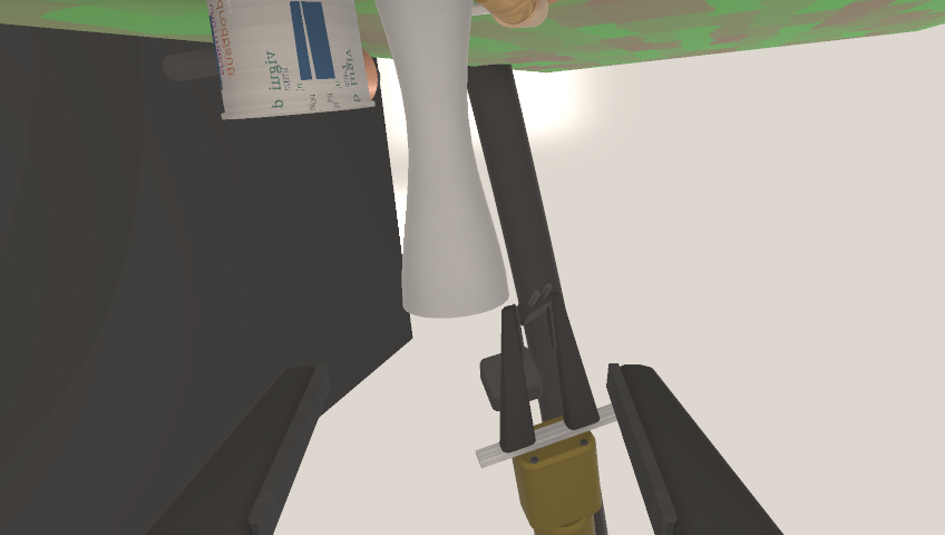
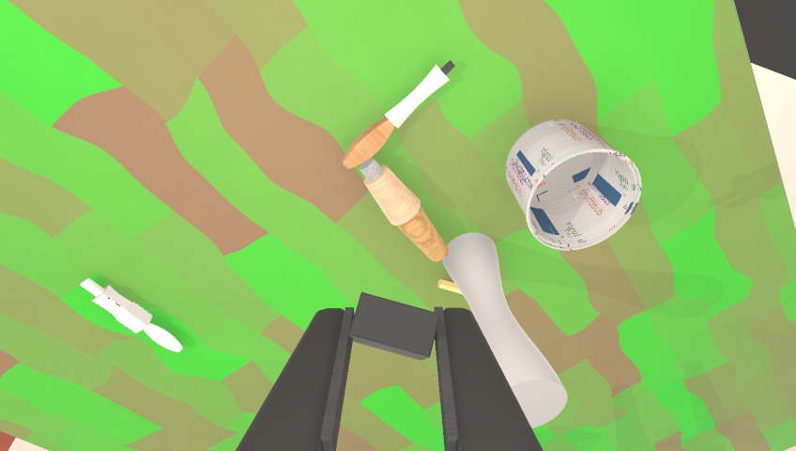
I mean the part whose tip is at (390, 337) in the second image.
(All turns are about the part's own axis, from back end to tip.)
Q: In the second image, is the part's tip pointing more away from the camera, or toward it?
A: away
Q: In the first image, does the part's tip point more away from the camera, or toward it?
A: toward
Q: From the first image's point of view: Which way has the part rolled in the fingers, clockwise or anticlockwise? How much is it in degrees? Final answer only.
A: anticlockwise, 15°
